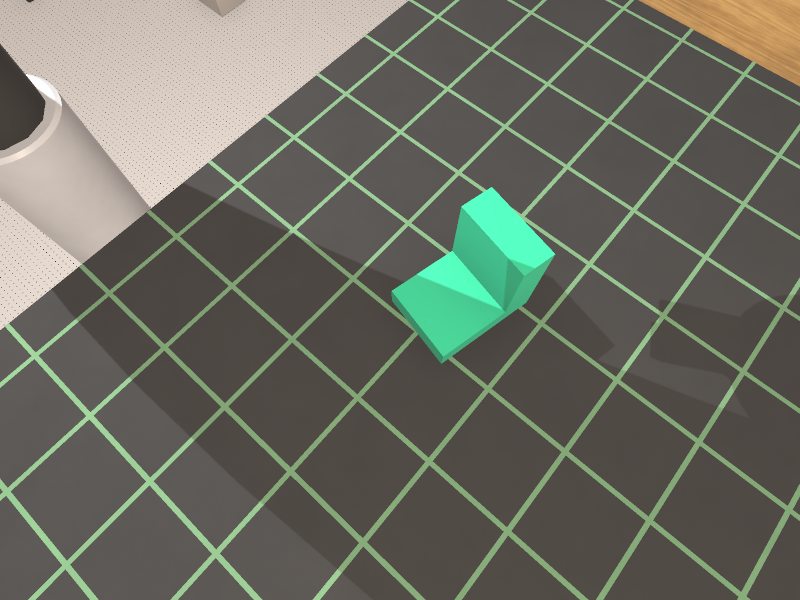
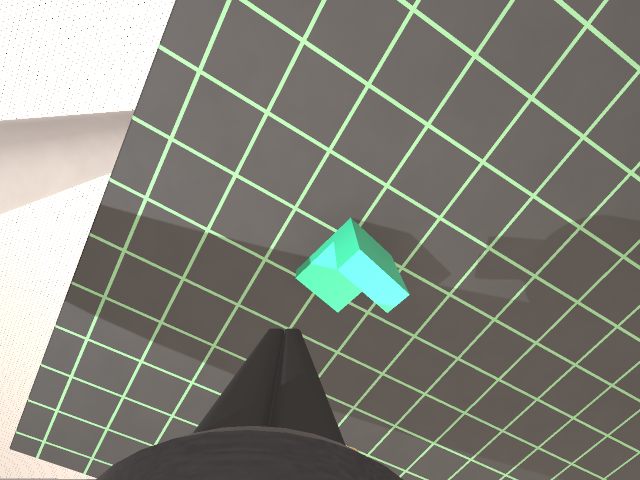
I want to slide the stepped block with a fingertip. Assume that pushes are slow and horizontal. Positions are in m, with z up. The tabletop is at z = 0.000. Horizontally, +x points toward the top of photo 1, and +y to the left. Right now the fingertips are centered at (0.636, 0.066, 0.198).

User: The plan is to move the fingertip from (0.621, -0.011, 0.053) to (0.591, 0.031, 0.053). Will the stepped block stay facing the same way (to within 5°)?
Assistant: No
